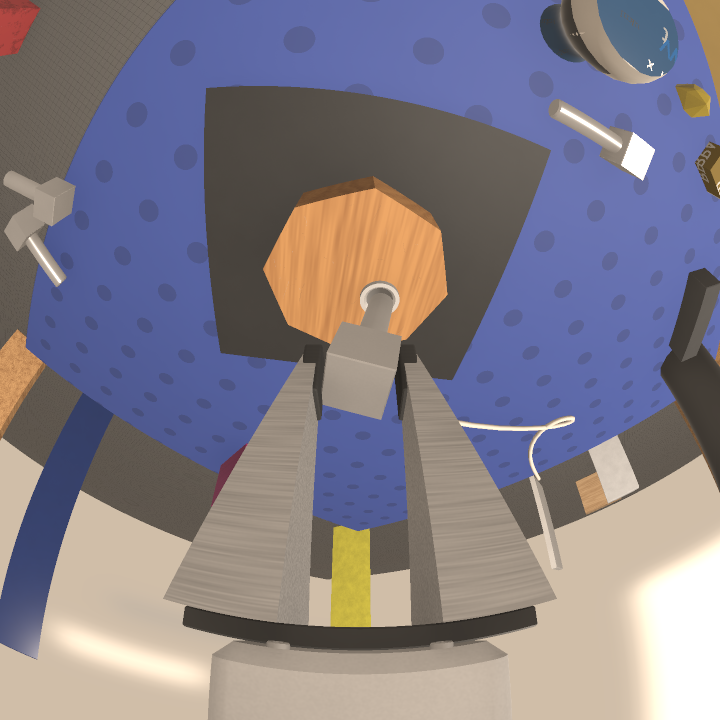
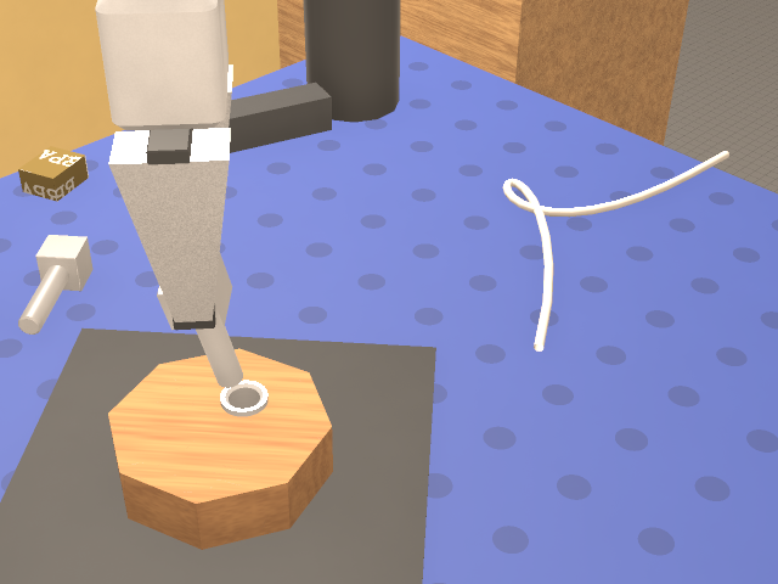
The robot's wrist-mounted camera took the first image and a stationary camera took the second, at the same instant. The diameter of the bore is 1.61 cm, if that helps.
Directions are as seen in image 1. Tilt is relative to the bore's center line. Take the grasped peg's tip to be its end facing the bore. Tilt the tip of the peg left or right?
Left
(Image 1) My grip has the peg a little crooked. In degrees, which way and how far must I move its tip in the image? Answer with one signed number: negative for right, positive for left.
9°
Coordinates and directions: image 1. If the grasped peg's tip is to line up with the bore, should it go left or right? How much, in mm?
left, 0.9 mm
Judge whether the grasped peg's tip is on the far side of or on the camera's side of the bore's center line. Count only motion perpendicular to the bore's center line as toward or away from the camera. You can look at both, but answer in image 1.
camera's side
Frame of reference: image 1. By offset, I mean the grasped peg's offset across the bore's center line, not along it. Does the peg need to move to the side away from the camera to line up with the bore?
Yes
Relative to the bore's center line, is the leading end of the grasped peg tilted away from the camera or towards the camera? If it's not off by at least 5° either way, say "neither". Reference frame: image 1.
away
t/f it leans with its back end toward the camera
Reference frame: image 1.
true
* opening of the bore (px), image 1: [379, 300]
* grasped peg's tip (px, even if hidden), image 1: [381, 303]
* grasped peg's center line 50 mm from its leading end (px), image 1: [367, 349]
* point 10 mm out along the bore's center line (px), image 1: [380, 310]
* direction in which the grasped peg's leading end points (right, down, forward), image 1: [0.18, -0.55, 0.82]
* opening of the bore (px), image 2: [244, 395]
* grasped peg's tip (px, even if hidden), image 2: [230, 378]
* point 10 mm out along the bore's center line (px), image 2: [242, 380]
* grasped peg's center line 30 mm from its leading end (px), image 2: [215, 340]
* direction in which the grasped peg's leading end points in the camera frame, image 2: [0.14, 0.67, 0.73]
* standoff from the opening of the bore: 11.8 mm
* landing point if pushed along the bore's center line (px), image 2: [232, 396]
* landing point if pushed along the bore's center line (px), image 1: [380, 292]
